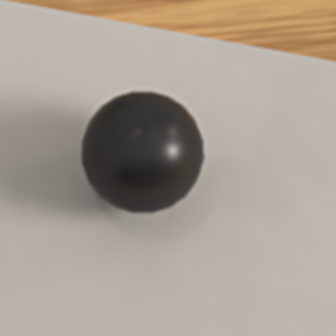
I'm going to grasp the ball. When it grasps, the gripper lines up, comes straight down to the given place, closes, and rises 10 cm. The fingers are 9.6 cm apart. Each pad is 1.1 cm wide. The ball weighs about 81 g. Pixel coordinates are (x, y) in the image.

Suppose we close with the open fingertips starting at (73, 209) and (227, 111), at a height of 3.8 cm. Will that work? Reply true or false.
true
